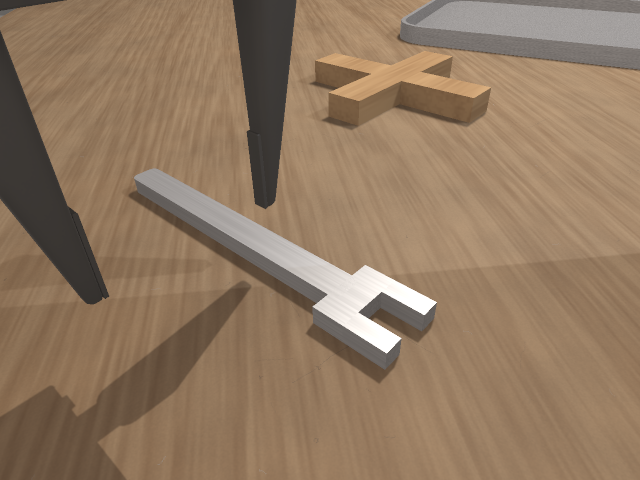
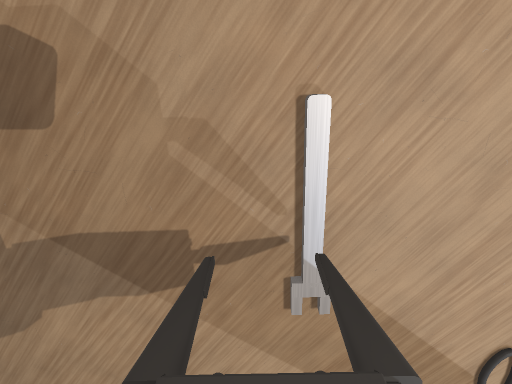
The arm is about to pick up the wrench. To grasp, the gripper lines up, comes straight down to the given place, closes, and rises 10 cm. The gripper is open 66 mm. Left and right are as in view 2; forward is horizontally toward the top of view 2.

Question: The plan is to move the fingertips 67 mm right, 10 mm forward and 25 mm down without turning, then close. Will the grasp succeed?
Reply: No.
